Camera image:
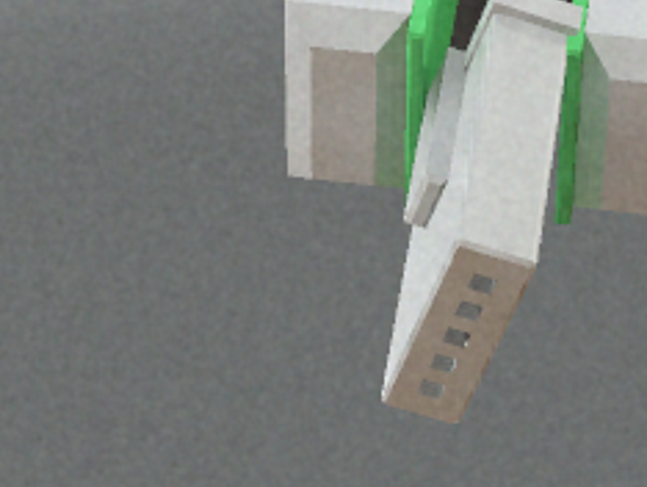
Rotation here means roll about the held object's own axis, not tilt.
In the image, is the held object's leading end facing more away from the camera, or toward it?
toward
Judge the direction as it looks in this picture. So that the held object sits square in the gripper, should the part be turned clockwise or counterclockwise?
counterclockwise
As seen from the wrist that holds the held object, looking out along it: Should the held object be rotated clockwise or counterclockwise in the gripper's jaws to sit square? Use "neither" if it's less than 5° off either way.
clockwise
